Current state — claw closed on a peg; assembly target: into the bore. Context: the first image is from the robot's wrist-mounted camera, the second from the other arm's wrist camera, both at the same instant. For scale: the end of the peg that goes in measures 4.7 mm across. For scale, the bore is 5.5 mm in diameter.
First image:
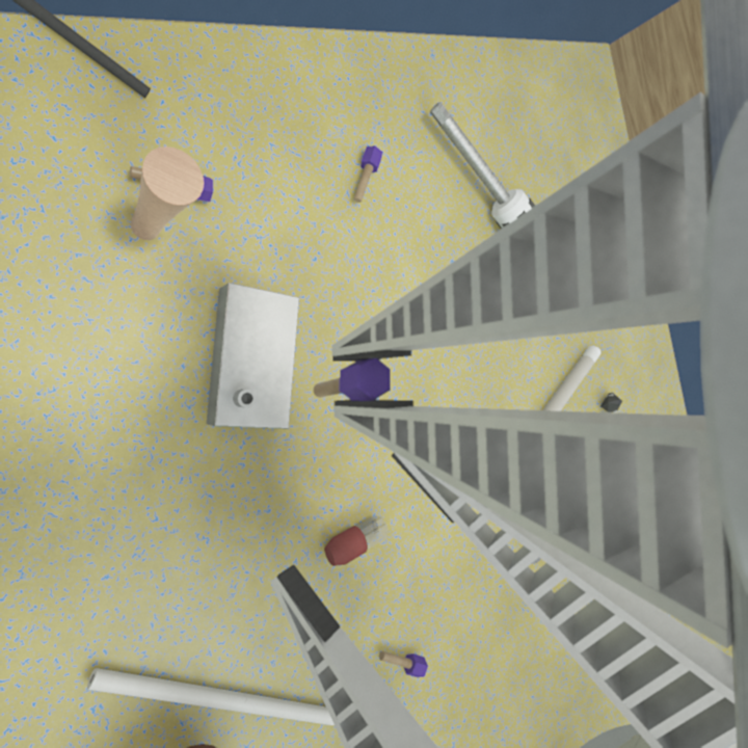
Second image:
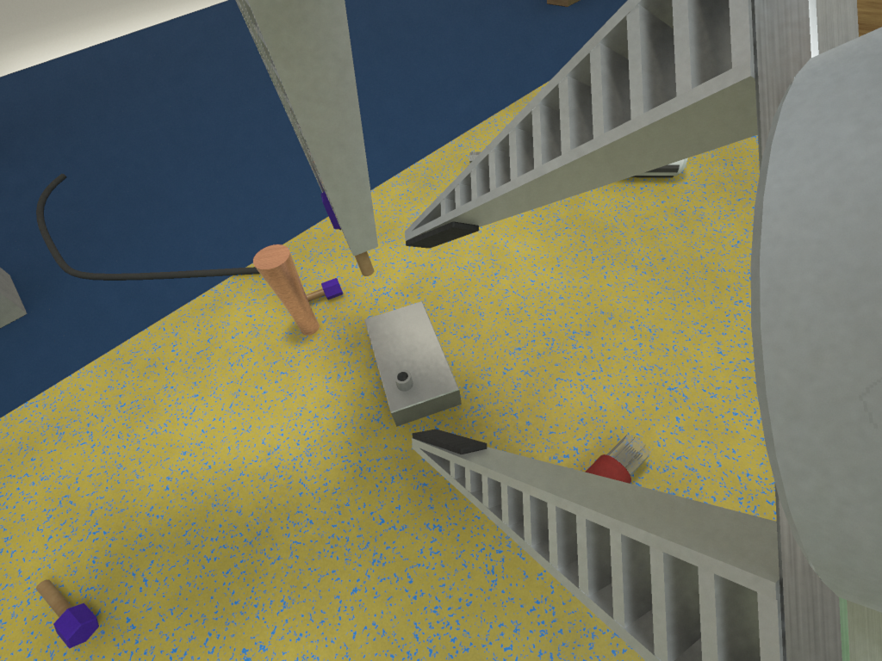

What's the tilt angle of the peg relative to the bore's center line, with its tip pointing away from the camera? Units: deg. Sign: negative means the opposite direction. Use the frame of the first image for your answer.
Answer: 2.5
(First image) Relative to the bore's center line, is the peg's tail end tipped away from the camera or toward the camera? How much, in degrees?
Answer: Toward, 2.5 deg
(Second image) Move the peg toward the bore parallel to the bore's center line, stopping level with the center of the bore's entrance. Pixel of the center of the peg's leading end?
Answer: (400, 371)
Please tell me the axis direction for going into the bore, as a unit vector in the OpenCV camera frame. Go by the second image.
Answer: [0.11, 0.63, 0.77]
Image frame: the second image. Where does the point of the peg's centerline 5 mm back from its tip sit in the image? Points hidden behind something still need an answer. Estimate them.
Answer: (364, 262)
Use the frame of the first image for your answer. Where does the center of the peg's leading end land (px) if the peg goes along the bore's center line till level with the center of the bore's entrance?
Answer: (247, 390)
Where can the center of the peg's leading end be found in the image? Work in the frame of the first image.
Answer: (319, 390)
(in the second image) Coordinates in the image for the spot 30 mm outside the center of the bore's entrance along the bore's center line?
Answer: (390, 338)
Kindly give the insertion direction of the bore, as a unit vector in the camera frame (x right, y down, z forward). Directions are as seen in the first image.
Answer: [-0.56, 0.03, 0.83]
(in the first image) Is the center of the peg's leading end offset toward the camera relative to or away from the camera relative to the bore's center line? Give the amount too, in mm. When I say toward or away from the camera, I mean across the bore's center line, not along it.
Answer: 0.0 mm
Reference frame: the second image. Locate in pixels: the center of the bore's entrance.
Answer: (402, 376)
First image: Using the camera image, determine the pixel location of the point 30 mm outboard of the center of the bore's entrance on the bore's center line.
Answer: (274, 399)
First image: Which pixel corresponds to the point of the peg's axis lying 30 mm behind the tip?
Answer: (369, 379)
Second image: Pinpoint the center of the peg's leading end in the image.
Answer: (368, 272)
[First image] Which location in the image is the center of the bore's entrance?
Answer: (247, 398)
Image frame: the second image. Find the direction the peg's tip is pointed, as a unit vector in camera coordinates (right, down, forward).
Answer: [0.18, 0.68, 0.71]
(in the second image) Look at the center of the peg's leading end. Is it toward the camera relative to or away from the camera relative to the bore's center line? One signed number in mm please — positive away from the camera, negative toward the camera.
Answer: 3.5
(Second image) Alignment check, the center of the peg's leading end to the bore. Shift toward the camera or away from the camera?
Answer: Toward
